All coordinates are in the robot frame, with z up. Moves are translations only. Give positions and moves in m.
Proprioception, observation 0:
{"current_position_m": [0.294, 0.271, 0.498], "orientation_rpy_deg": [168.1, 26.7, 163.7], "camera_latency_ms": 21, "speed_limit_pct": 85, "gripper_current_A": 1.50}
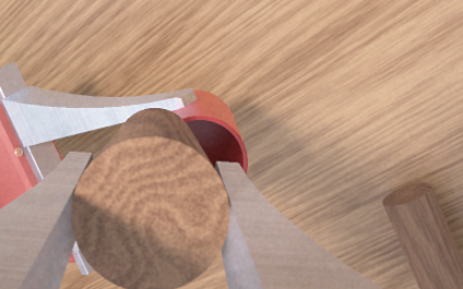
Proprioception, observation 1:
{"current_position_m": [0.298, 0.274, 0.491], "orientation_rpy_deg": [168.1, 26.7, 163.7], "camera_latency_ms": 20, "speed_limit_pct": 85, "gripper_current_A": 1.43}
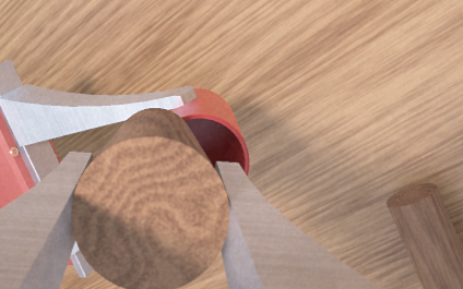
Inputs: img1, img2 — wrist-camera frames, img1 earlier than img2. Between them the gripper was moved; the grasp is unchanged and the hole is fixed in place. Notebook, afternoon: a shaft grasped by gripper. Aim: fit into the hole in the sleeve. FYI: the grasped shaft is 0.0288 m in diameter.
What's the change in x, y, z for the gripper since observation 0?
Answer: [0.004, 0.003, -0.007]

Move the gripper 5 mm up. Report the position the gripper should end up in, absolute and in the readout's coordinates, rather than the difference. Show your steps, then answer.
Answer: Now at [0.298, 0.274, 0.491]
Move by [0.000, 0.000, 0.005]
x: 0.298 + 0.000 = 0.298
y: 0.274 + 0.000 = 0.274
z: 0.491 + 0.005 = 0.496
=> [0.298, 0.274, 0.496]

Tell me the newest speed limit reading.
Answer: 85%
